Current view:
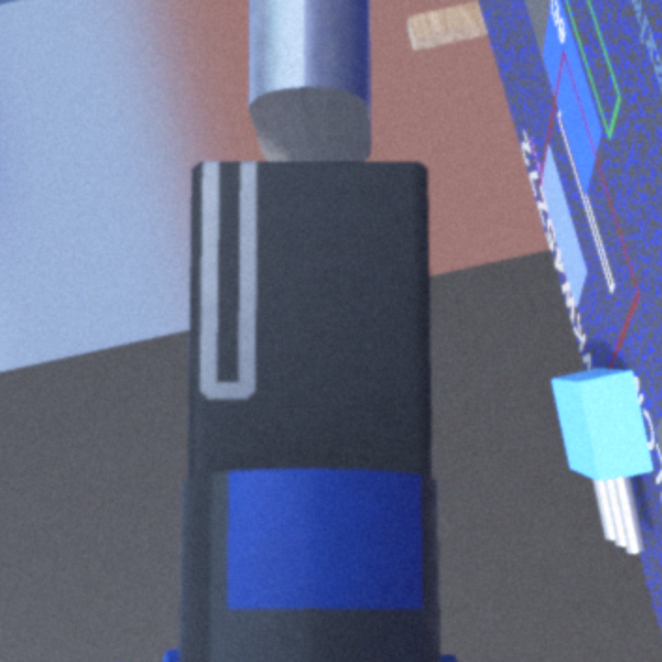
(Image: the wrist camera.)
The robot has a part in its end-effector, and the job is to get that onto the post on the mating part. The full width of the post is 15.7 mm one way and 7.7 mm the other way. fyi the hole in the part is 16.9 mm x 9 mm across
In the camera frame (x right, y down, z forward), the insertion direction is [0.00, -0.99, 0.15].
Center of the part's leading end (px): [309, 216]
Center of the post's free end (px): [312, 132]
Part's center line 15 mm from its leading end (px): [309, 448]
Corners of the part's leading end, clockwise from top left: [189, 159], [430, 159], [403, 260], [216, 260]
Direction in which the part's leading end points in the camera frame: [0.00, -0.99, 0.15]
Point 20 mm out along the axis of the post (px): [312, 425]
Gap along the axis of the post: 7.0 mm
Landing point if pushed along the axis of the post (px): [309, 112]
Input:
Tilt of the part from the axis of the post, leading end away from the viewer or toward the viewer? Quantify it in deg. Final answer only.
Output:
0 deg
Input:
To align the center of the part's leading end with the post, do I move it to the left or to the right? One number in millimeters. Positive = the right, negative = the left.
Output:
0.2
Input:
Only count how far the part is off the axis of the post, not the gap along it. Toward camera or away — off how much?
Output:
3.6 mm toward the camera.
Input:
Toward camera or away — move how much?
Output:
3.6 mm away from the camera.
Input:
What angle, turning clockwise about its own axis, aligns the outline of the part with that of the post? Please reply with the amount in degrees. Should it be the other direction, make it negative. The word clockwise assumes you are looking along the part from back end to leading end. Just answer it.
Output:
-4
